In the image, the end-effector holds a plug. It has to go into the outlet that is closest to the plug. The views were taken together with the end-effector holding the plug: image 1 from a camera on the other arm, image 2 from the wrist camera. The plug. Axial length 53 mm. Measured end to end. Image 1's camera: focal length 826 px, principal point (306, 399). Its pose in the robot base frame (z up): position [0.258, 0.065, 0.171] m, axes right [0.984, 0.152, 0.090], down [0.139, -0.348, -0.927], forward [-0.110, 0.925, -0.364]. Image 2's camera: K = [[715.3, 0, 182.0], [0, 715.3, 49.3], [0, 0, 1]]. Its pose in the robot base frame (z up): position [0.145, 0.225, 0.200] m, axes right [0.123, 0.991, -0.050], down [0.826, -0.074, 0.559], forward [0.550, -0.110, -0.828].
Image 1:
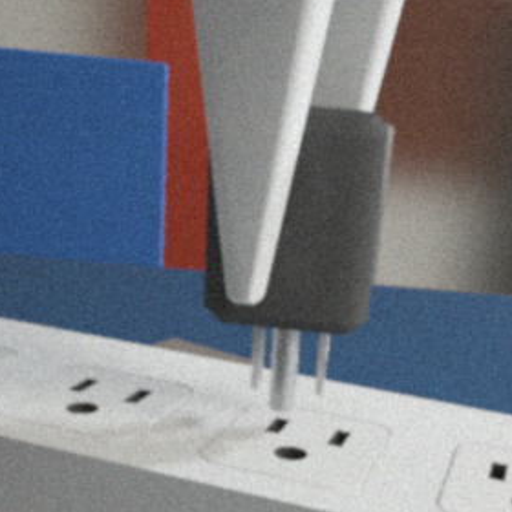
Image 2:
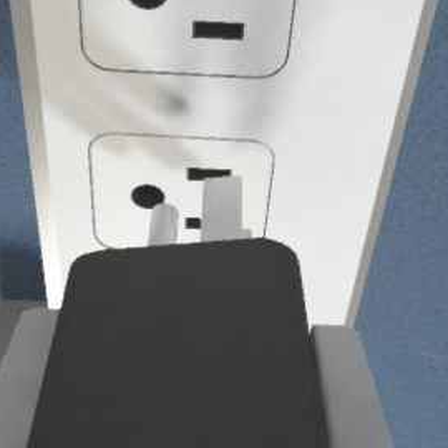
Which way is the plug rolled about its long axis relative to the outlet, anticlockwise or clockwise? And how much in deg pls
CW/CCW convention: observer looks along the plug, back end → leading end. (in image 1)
12° anticlockwise
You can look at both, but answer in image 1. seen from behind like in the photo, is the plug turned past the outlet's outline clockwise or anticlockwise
anticlockwise
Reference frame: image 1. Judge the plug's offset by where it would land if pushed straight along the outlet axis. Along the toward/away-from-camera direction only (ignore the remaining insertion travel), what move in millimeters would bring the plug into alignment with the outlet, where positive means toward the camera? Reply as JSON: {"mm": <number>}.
{"mm": 4.8}
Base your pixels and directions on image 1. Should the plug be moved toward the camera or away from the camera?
toward the camera
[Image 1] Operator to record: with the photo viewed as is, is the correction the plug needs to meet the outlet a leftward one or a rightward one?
Rightward
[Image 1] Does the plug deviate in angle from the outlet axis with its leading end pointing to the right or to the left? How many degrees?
1° right
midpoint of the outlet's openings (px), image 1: (300, 441)
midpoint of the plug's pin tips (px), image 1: (284, 397)
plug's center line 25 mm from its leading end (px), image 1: (294, 270)
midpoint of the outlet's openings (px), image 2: (179, 198)
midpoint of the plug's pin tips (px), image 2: (199, 208)
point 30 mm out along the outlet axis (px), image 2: (168, 345)
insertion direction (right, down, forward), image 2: [0.05, -0.56, 0.83]
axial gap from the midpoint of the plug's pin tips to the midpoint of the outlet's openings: 6.8 mm
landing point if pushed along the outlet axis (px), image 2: (200, 180)
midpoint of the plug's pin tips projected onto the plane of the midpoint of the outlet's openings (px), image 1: (281, 429)
